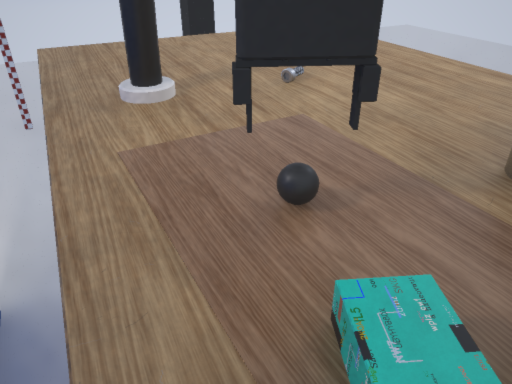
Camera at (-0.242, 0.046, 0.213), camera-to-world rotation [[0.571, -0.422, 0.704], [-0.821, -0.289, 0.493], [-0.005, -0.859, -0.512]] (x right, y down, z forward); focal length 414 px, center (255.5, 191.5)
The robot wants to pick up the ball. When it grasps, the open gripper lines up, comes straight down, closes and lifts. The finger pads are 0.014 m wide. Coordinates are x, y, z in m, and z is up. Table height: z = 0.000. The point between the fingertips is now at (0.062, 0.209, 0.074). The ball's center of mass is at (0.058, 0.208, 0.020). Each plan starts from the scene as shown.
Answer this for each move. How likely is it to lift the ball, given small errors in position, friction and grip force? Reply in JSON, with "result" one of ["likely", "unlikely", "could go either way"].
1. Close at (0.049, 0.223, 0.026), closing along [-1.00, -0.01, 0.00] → {"result": "unlikely"}
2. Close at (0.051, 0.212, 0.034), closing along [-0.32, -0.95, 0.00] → {"result": "unlikely"}
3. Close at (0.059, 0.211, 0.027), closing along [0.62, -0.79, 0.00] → {"result": "could go either way"}
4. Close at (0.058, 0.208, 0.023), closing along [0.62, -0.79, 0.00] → {"result": "likely"}
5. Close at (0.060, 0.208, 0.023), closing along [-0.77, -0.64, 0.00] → {"result": "likely"}
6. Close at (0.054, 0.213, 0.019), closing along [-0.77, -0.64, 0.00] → {"result": "likely"}
